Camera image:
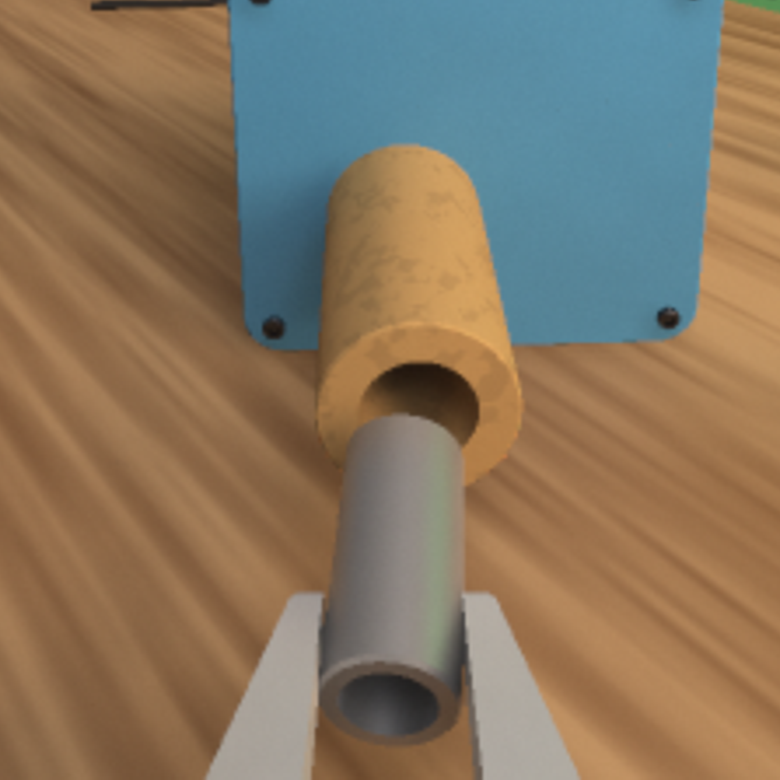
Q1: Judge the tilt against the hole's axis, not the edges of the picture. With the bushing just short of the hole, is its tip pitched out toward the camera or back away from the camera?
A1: Out toward the camera
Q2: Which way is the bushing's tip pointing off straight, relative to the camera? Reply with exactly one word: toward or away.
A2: toward
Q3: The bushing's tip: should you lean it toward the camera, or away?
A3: away
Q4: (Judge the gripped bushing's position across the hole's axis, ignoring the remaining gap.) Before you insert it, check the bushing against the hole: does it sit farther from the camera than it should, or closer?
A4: Farther
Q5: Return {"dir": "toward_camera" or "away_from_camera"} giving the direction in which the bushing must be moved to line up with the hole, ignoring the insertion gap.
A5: {"dir": "toward_camera"}
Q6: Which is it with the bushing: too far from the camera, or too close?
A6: Too far from the camera, 3.8 mm.
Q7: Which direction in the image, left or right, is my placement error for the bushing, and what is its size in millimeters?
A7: Left, 2.2 mm
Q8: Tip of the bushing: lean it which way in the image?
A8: Left
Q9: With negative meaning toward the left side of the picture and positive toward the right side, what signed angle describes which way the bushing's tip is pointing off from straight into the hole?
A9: +6°
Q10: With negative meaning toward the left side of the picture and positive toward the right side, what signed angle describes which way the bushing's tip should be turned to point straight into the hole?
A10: -6°
